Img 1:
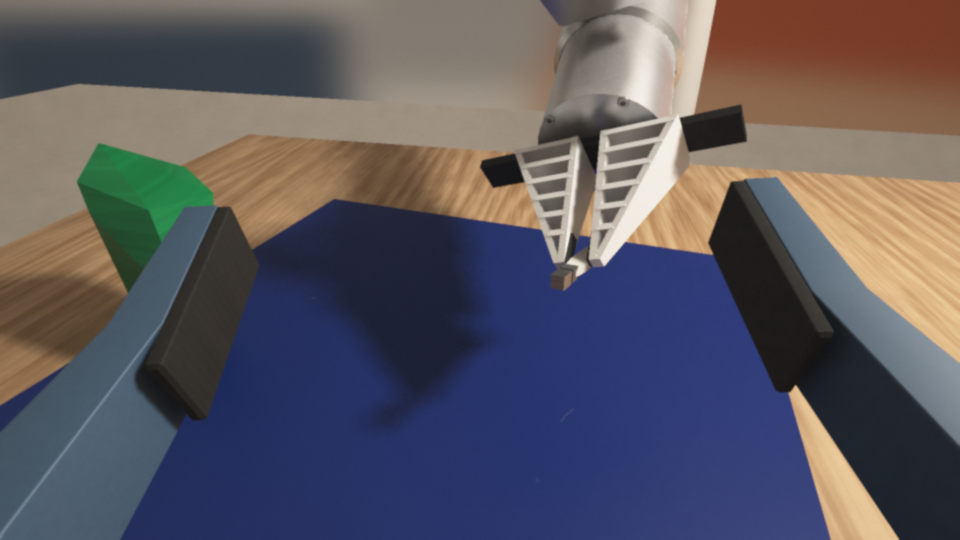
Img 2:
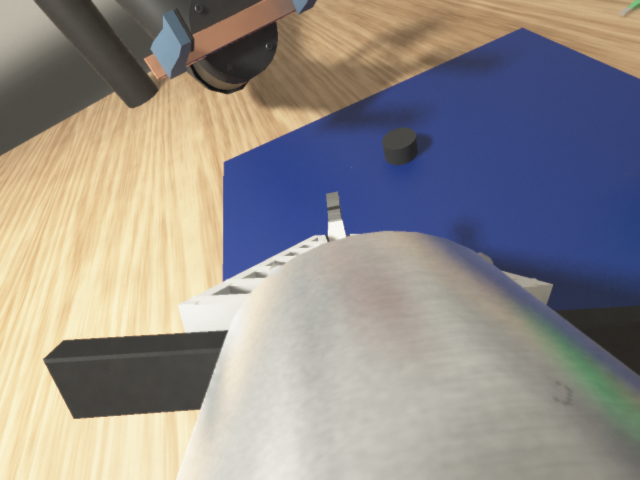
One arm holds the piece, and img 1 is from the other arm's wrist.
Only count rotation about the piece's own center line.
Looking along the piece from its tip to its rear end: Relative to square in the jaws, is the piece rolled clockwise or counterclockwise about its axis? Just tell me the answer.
clockwise
